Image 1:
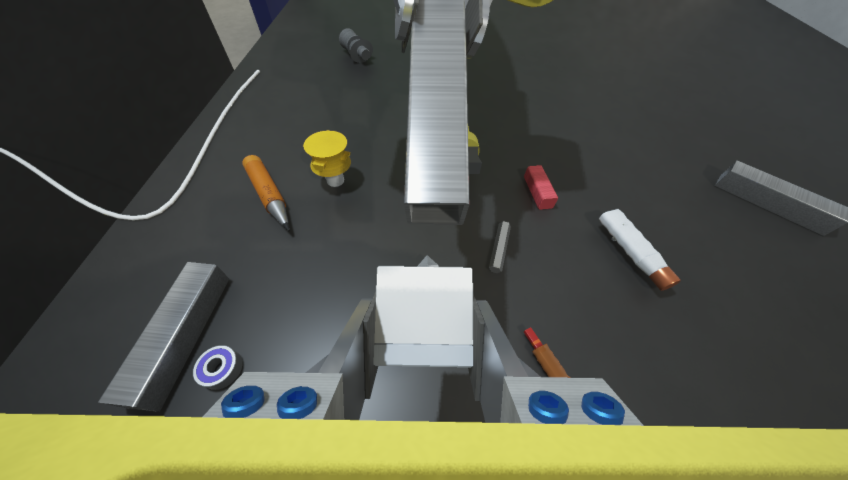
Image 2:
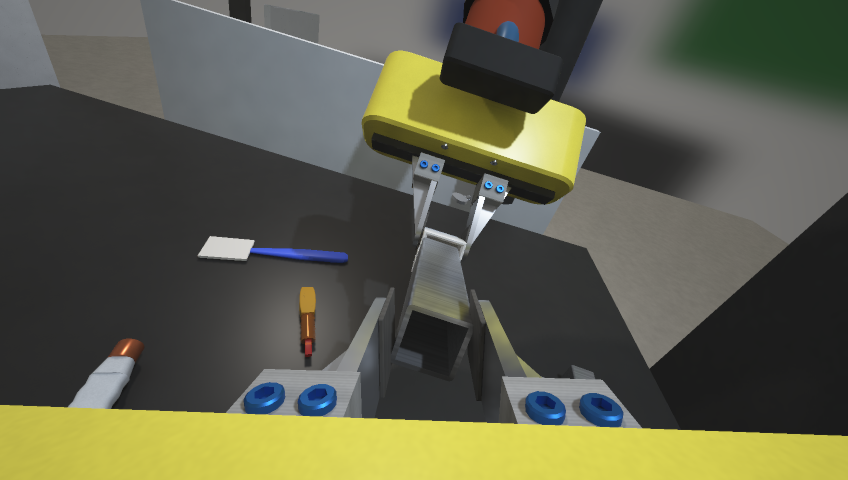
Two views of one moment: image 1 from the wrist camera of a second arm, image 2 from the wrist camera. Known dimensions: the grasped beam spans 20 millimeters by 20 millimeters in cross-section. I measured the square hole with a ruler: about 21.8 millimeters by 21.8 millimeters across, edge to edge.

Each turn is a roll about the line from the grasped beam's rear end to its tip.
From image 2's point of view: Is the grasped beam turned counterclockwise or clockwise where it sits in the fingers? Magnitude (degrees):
18 degrees clockwise
